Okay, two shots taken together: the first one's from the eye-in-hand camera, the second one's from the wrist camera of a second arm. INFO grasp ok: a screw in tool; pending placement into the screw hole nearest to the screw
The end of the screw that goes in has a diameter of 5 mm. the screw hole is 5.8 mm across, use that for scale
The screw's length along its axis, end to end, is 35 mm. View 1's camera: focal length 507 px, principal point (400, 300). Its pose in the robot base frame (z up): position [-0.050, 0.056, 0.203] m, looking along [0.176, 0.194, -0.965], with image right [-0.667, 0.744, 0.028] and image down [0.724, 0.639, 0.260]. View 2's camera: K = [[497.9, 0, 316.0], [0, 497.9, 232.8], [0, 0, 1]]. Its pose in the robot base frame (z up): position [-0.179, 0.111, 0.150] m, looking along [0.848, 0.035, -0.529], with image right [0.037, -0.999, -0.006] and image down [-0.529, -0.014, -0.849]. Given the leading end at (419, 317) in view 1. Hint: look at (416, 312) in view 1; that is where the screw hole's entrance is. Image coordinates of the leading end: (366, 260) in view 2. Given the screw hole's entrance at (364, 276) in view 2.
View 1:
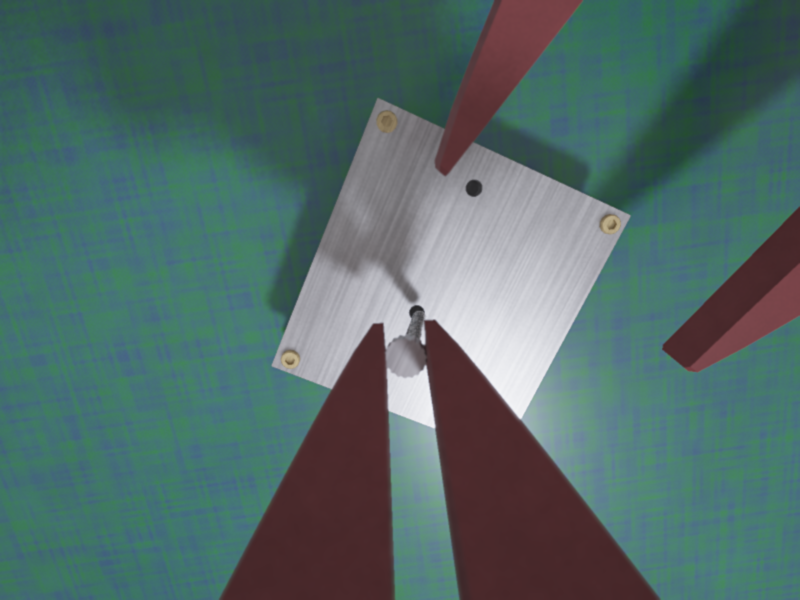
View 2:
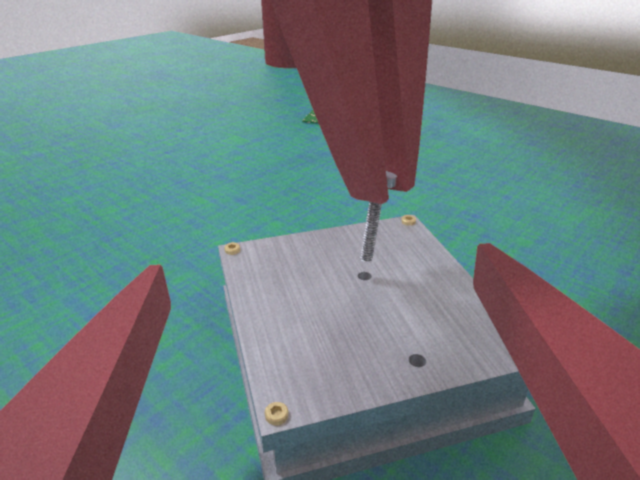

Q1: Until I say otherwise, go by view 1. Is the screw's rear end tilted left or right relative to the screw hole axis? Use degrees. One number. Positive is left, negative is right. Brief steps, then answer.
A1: Leading end at (419, 317)
30 mm back along its center line: (407, 351)
If it were straight, that would be at (426, 348)
The difference has a component of 19.0 px left
At about 3.52 px/mm, that's 19.0 / 3.52 = 5.4 mm
Its rear end leans asin(5.4 / 30) = 10° that way, so its leading end points right
Answer: 10
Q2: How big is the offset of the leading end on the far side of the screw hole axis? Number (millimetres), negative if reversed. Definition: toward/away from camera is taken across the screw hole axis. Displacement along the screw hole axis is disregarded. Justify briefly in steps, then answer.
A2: View 1: leading end at (419, 317), screw hole at (416, 312)
View 2: leading end at (366, 260), screw hole at (364, 276)
Let g be the gap along the axis, d the offset away from view 1's camera, and s the offset to the right in view 1
s ≈ 0.6 mm
In view 1 it looks 1.8 mm out along the axis: 0.29 g + 0.96 d - 0.01 s = 1.8
In view 2 it looks 6.2 mm out along the axis: 0.8 g + 0.31 d - 0.51 s = 6.2
Solving: g = 8.4 mm, d = -0.7 mm
Answer: -0.7
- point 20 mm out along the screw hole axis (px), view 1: (420, 330)
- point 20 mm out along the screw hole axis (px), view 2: (367, 233)
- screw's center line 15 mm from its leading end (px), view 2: (372, 224)
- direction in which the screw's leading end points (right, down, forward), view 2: [-0.11, 0.91, 0.40]
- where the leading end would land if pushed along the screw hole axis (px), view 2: (365, 277)
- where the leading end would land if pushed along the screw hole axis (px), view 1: (418, 310)
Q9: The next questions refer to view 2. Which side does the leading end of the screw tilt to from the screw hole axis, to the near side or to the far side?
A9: near side
